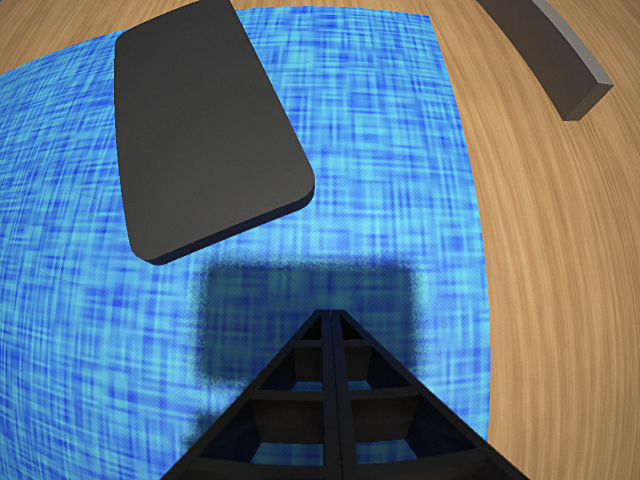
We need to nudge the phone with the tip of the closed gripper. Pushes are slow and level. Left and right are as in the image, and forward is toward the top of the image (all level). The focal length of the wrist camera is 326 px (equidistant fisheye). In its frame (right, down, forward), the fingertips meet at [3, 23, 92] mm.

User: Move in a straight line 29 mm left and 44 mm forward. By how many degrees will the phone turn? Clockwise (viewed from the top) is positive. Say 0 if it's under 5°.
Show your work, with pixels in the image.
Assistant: The push goes from [329, 321] to [241, 182].
In the image, it goes mostly up.
The center of mass is at [186, 90].
The push's line passes through the center of mass.
Pushing up, through the center of mass, slides it with almost no turn.
Answer: 0
